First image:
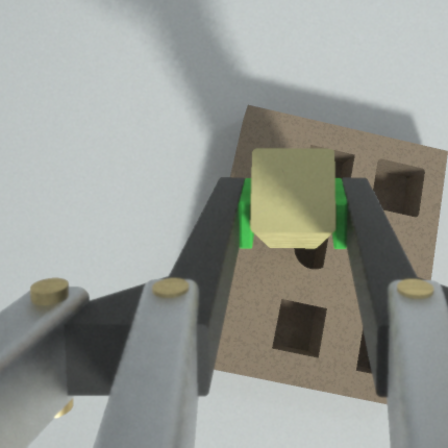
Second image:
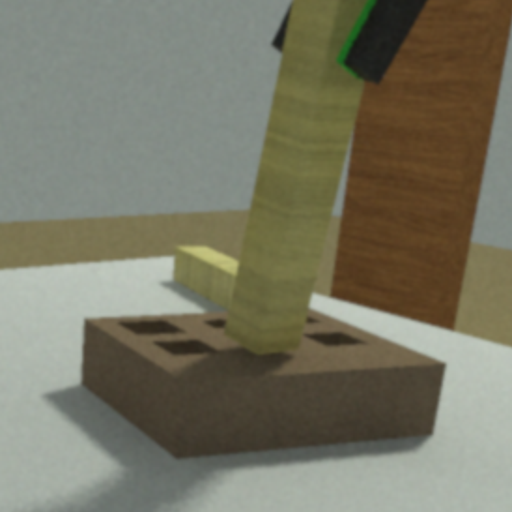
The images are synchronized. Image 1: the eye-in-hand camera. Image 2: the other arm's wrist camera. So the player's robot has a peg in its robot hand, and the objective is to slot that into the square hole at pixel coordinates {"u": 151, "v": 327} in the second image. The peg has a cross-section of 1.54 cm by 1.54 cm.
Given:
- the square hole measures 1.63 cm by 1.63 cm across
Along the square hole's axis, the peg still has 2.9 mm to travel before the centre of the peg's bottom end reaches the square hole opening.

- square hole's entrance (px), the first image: x=398, y=187
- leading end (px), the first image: x=293, y=222
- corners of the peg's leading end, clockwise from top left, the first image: x=268, y=197, x=317, y=197, x=318, y=248, x=268, y=248
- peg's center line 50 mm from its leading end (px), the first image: x=293, y=209
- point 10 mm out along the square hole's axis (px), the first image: x=407, y=183
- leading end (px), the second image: x=260, y=341
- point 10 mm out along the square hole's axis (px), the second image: x=154, y=294
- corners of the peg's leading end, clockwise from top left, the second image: x=222, y=333, x=264, y=329, x=300, y=349, x=257, y=354
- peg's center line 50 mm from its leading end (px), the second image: x=302, y=157
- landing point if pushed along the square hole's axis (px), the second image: x=259, y=351
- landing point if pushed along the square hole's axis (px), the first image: x=291, y=223
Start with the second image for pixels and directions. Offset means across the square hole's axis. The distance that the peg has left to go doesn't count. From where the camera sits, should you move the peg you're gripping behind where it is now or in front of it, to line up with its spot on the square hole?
Behind
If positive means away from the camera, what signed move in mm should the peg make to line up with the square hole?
+19.4 mm
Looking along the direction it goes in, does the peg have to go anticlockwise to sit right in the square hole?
No
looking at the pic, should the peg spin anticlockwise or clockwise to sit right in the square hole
clockwise
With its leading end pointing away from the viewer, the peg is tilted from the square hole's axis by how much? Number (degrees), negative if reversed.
5.8
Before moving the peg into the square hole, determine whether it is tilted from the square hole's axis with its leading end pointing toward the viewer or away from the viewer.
away
